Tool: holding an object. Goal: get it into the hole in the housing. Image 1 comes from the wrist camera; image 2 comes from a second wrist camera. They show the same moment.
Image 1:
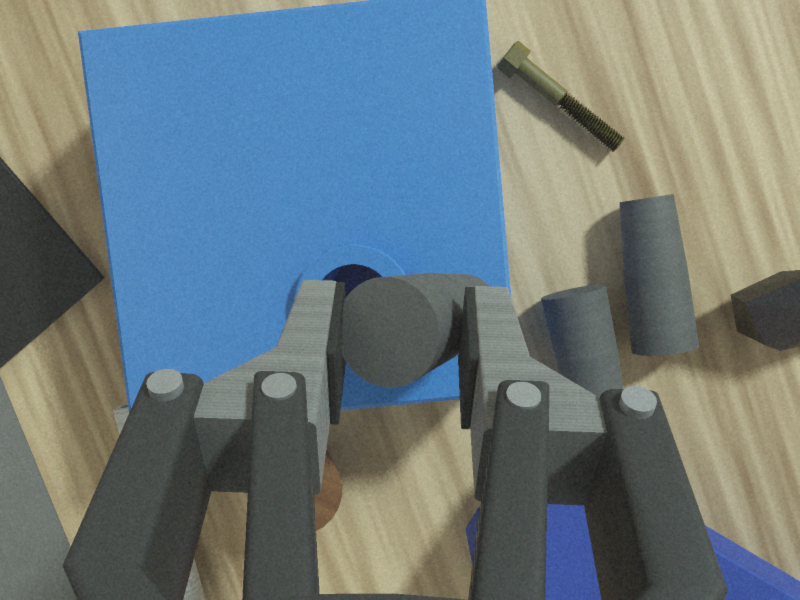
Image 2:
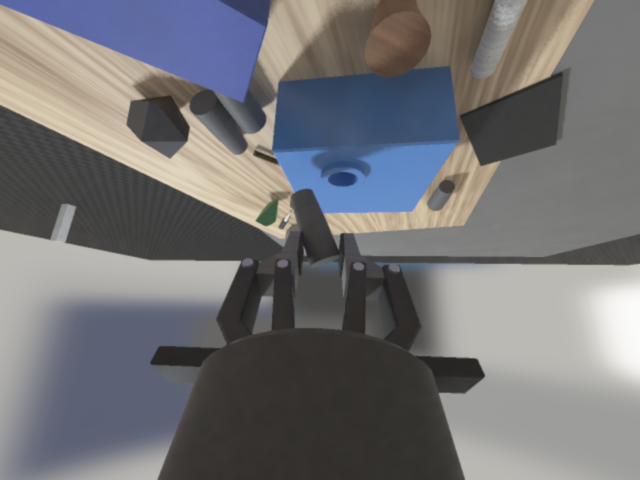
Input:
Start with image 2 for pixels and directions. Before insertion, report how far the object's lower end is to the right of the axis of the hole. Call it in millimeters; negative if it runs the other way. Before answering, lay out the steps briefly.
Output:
Leading end at (301, 195), hole at (342, 179)
Gap along the axis ≈ 10.0 mm
Pushed straight in, it lands at (302, 179)
Its miss has a component of 40.2 px to the left
Scale that way ≈ 1.74 px/mm
Offset = 40.2 / 1.74 = 23.1 mm
Answer: -23.1

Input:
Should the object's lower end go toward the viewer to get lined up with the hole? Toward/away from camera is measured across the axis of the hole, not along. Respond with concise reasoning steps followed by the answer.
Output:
Leading end at (301, 195), hole at (342, 179)
Gap along the axis ≈ 10.0 mm
Pushed straight in, it lands at (302, 179)
Its miss has a component of 0.9 px away from the viewer
Scale that way ≈ 0.86 px/mm
Offset = 0.9 / 0.86 = 1.0 mm
Answer: Yes

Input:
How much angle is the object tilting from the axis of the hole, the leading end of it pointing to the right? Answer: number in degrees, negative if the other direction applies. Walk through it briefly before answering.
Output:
Leading end at (301, 195)
30 mm back along its center line: (319, 243)
If it were straight, that would be at (298, 246)
The difference has a component of 20.4 px to the right
At about 1.87 px/mm, that's 20.4 / 1.87 = 10.9 mm
Its rear end leans asin(10.9 / 30) = 21° that way, so its leading end points to the left
Answer: -21

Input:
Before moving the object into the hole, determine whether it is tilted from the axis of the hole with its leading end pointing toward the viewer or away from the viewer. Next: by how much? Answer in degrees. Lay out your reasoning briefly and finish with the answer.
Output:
If it were straight, the object would be seen about 65° from end-on
It's seen about 64° from end-on
Its rear end leans 65 - 64 = 1° toward the viewer, so its leading end points away from the viewer
Answer: Away, 1°
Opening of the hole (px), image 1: (353, 303)
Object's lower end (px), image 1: (464, 307)
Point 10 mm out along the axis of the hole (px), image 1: (350, 308)
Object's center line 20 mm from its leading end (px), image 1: (430, 318)
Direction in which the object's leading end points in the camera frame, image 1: [0.38, -0.10, 0.92]
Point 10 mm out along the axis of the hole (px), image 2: (342, 195)
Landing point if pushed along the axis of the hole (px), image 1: (461, 303)

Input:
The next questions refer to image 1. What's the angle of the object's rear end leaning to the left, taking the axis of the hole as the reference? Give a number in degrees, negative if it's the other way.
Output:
21

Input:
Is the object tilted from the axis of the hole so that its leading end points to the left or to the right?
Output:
Right
